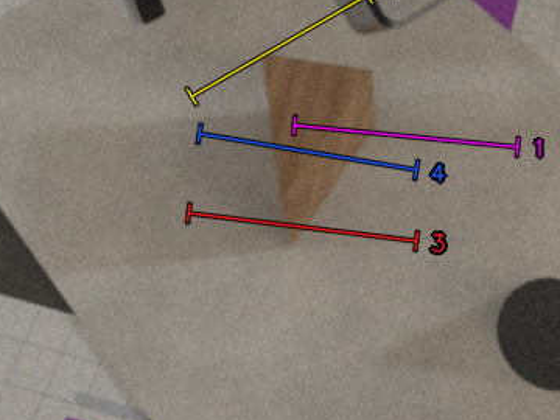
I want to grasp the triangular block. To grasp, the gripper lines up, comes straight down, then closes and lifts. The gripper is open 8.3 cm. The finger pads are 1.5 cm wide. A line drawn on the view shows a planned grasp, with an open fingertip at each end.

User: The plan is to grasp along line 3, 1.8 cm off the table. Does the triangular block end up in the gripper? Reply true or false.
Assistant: true
